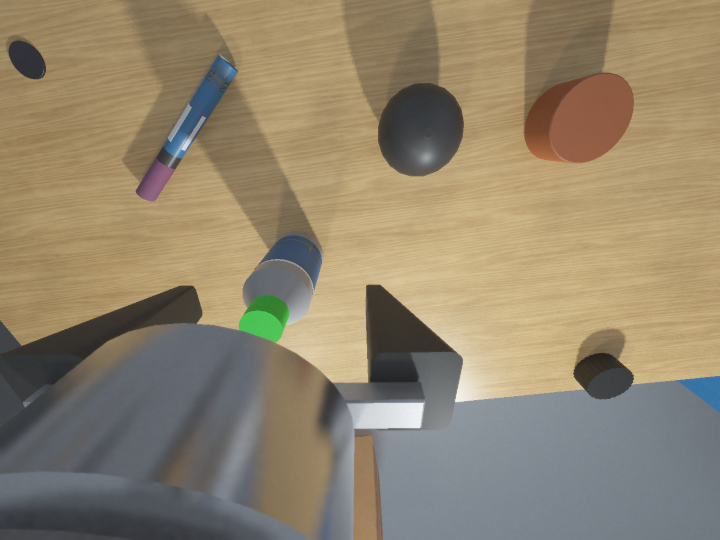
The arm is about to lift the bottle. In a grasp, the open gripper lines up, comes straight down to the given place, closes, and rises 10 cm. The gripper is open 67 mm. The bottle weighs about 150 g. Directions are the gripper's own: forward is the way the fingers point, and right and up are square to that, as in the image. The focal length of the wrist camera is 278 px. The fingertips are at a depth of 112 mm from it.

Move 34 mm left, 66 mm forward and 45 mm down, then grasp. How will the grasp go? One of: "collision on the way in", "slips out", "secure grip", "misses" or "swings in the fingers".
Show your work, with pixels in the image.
Open fingertips: (216, 306) and (314, 306)
Their height above the table: 111 mm
Way in: clear.
The fingers overlap it by 16 mm from their tips.
Width at the pads: 27 mm
Once gripped, the pads press on it head-on.
Weight: about 150 g
Center of mass: (287, 277), 7 mm horizontally from the middle of where it's gripped
The pads can hold that.
Answer: secure grip

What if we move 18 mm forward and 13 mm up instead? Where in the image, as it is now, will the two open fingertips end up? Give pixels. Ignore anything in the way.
(213, 254) and (364, 254)

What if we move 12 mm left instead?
(169, 300) and (336, 300)

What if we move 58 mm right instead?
(343, 299) and (509, 298)

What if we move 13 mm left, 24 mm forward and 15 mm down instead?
(206, 300) and (339, 300)
